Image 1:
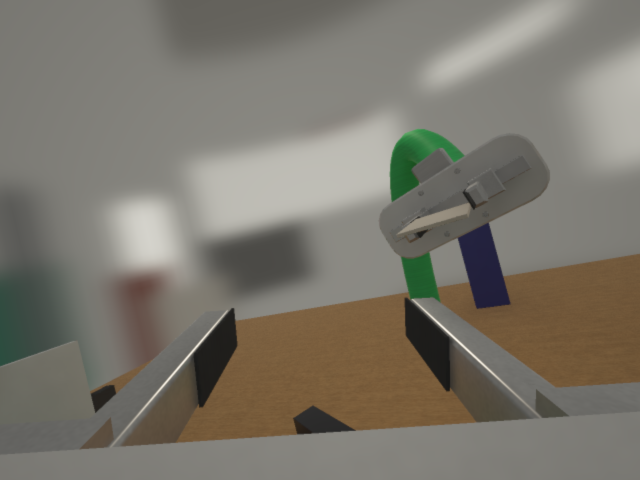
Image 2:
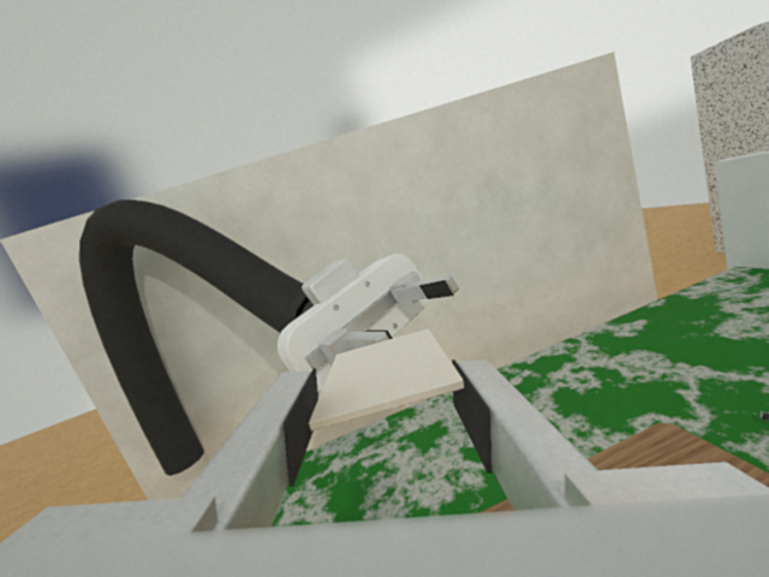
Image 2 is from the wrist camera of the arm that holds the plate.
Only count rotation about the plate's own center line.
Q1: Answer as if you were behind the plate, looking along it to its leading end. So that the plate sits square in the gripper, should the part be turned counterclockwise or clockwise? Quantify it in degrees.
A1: clockwise, 13°
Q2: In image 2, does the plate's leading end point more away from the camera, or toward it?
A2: away
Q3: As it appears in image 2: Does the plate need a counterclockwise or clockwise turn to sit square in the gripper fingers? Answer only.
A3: clockwise
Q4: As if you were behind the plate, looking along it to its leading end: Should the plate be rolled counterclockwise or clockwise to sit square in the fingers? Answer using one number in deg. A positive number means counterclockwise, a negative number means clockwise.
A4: -13
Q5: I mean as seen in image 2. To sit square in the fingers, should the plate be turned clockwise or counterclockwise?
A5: clockwise
